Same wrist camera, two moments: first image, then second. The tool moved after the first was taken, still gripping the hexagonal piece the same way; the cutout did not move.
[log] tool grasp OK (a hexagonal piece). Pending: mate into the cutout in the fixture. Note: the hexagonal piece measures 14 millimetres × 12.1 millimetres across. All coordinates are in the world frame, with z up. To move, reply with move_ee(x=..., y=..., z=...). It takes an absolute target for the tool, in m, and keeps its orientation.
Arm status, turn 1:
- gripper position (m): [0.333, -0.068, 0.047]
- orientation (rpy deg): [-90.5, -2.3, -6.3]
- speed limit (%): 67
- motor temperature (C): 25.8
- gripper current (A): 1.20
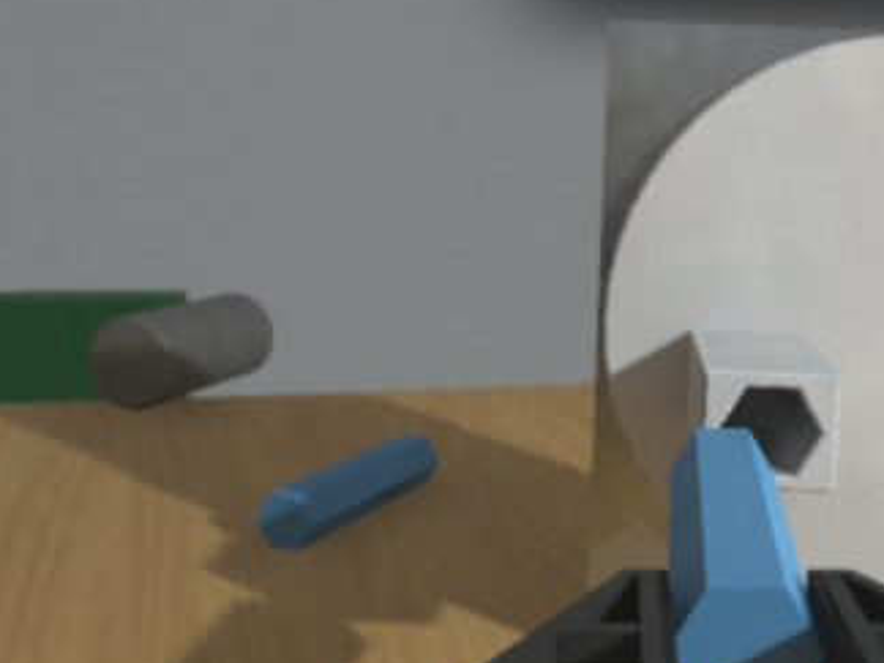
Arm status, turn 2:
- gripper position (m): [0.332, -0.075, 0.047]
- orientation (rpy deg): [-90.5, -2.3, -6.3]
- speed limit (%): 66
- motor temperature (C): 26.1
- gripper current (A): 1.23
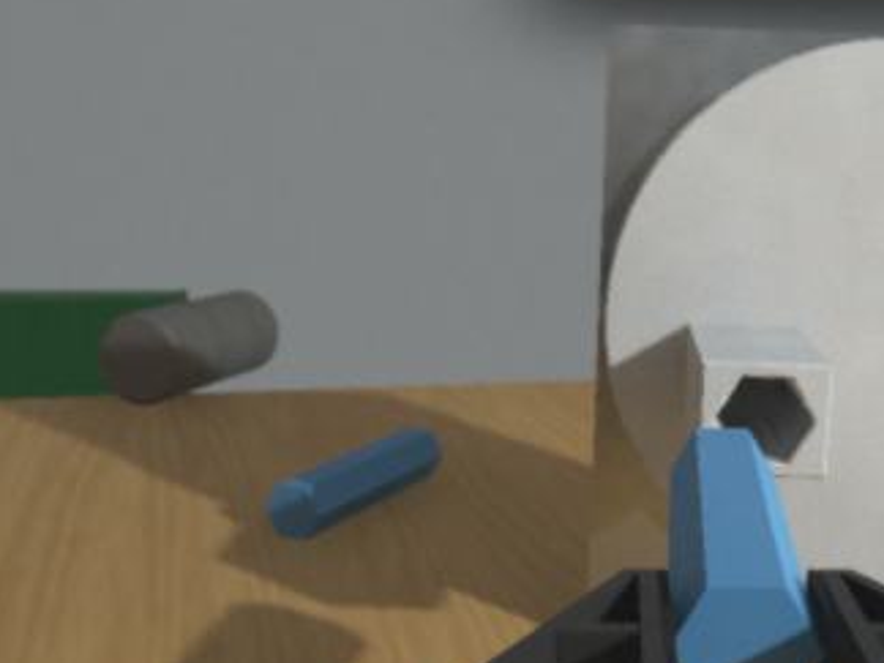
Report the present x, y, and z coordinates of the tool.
[0.332, -0.075, 0.047]

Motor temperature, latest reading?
26.1 C

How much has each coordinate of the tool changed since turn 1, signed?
[-0.001, -0.007, 0.000]

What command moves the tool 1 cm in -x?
move_ee(x=0.322, y=-0.075, z=0.047)
